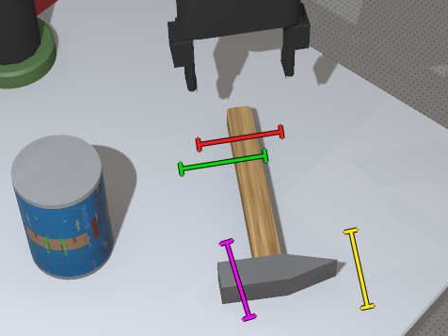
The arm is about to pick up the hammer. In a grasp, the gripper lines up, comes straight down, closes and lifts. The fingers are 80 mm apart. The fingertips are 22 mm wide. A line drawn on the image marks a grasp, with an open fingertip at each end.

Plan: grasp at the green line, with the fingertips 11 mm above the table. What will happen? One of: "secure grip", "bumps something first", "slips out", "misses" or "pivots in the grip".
pivots in the grip
